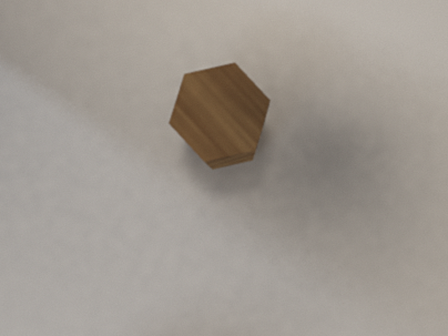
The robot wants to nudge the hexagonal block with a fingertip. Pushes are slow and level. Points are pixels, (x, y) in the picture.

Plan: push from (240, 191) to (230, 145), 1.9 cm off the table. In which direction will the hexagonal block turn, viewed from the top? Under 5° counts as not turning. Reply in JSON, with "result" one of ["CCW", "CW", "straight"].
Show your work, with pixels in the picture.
In the picture, it goes mostly up.
The center of mass is at (222, 122).
The push's line passes through the center of mass.
Pushing up, through the center of mass, slides it with almost no turn.
Answer: {"result": "straight"}
